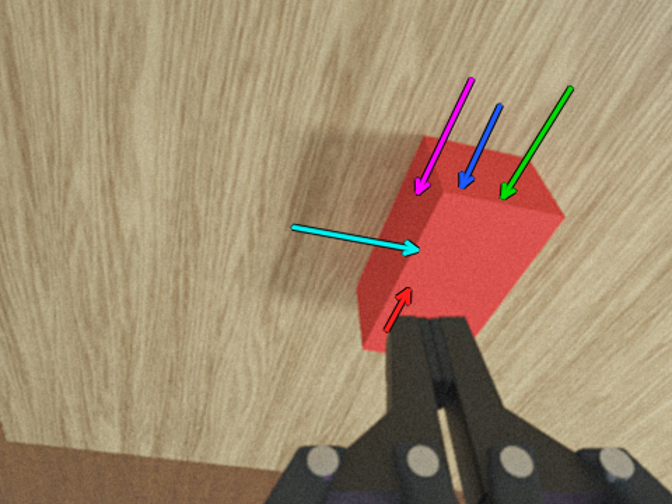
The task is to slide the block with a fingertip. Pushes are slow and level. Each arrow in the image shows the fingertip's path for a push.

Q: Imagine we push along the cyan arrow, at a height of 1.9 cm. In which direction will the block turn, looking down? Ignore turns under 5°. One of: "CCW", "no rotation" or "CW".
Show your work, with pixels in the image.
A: The push goes from (293, 227) to (416, 249).
In the image, it goes mostly right.
The center of mass is at (441, 258). Projected to the push's height, it's at (439, 254).
The push's line passes through the center of mass.
Pushing right, through the center of mass, slides it with almost no turn.
Answer: no rotation
